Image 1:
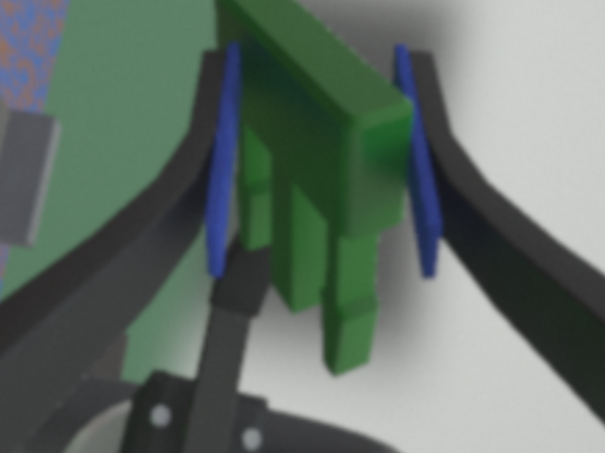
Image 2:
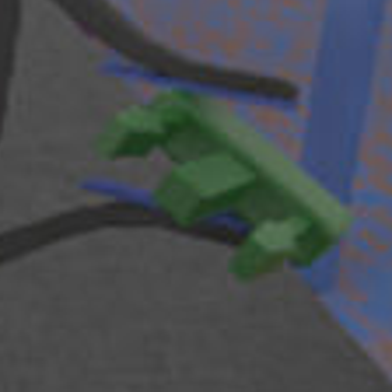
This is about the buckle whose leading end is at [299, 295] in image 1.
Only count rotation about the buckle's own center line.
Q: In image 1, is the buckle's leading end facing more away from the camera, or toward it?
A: away
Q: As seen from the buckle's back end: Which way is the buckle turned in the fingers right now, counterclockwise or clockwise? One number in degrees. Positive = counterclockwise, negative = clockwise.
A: 28
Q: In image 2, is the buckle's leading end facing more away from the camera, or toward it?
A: toward
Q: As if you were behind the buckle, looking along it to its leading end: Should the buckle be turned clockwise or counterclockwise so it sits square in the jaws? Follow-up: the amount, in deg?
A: clockwise, 28°
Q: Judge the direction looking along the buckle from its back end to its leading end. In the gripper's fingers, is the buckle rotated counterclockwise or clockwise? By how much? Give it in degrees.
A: counterclockwise, 28°
